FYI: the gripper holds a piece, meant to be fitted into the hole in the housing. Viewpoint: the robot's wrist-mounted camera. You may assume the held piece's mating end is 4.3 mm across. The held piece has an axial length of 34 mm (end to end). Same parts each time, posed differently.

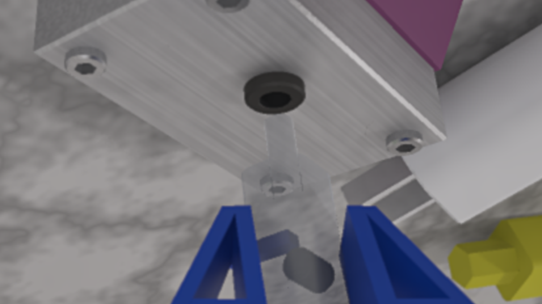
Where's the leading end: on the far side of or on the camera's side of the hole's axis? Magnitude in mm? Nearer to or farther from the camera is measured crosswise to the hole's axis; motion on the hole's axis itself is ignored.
camera's side, 1.1 mm
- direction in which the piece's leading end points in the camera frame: [-0.03, -0.82, 0.58]

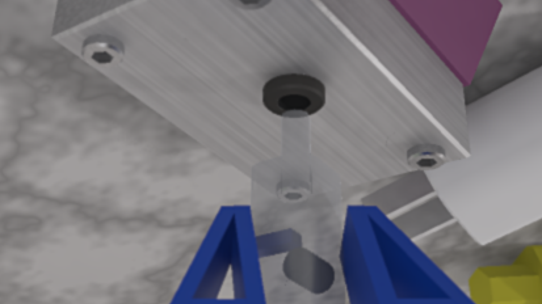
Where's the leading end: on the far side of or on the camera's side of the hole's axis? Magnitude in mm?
0.0 mm
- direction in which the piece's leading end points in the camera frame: [0.07, -0.85, 0.52]

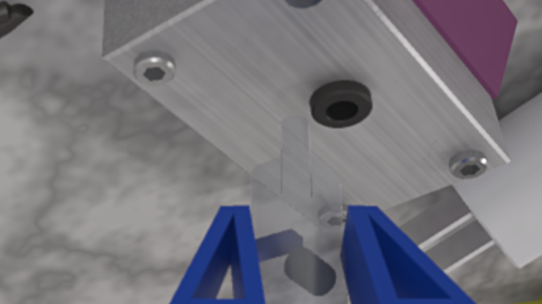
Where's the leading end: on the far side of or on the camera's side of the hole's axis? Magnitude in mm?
camera's side, 1.9 mm
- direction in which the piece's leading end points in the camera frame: [0.08, -0.80, 0.60]

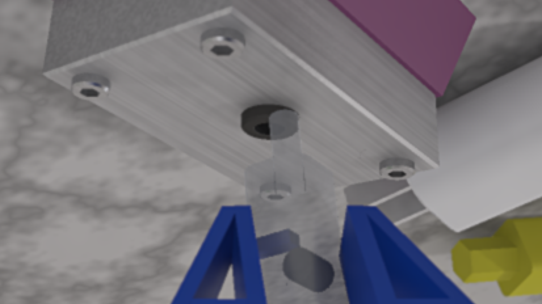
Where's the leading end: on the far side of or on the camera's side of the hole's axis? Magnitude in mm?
camera's side, 11.0 mm
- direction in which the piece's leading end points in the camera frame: [0.00, -0.85, 0.52]

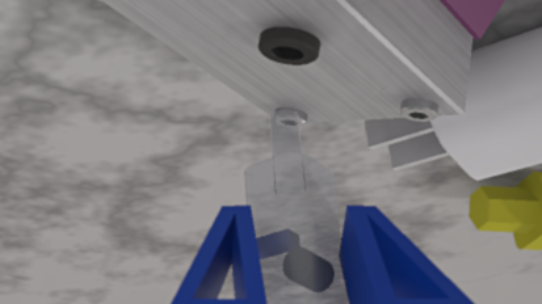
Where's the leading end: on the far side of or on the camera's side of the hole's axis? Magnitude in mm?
far side, 0.2 mm
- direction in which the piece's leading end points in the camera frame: [0.00, -0.85, 0.52]

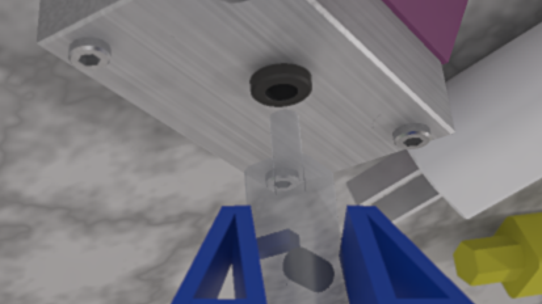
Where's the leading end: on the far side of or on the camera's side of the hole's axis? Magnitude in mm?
0.0 mm
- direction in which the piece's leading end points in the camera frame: [0.00, -0.85, 0.52]

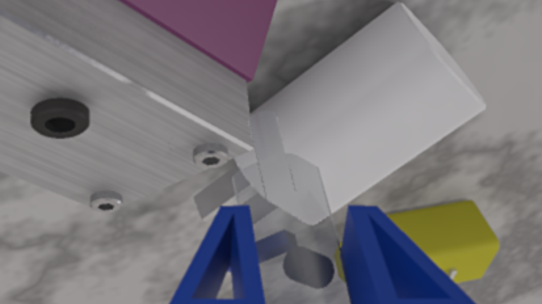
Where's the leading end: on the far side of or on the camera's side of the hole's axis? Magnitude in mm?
camera's side, 6.6 mm
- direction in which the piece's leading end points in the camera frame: [-0.14, -0.84, 0.52]

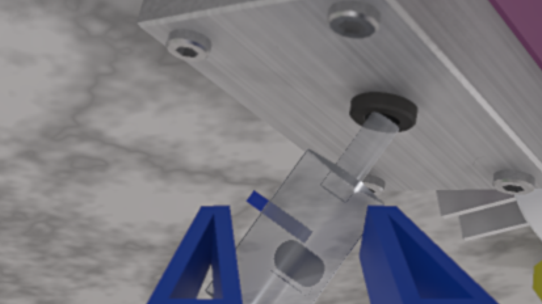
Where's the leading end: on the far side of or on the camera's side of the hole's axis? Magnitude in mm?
camera's side, 2.8 mm
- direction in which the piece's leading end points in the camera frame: [0.59, -0.81, 0.04]
